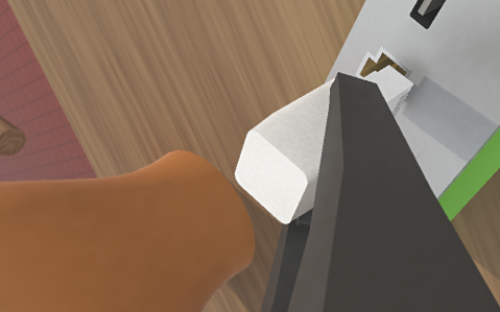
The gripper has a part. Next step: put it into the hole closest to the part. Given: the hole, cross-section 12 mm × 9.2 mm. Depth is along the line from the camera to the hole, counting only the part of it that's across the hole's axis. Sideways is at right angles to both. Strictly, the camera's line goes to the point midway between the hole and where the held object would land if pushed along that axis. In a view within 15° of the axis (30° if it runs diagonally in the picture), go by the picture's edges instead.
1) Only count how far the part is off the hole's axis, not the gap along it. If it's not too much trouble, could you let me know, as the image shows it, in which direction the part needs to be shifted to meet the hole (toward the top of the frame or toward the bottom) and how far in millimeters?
Toward the top of the frame, 3.2 mm
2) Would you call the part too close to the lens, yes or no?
Yes
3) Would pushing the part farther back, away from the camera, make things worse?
No
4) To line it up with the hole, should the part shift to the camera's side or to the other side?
the other side
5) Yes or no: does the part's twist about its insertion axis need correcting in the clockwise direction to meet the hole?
Yes
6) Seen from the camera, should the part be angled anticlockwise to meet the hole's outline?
No
